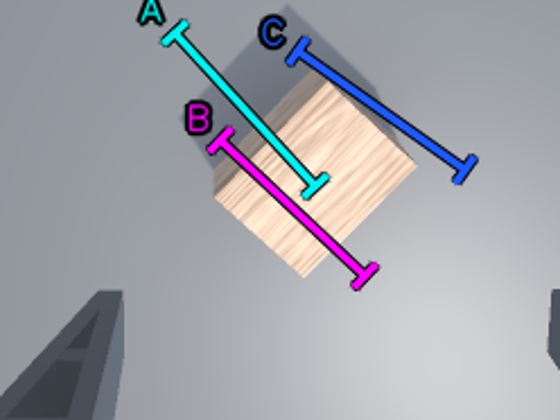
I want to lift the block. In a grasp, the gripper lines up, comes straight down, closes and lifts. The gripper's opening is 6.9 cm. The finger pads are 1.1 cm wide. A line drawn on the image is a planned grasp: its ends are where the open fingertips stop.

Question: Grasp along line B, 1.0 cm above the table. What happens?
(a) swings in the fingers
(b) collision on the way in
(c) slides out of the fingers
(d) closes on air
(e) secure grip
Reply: e
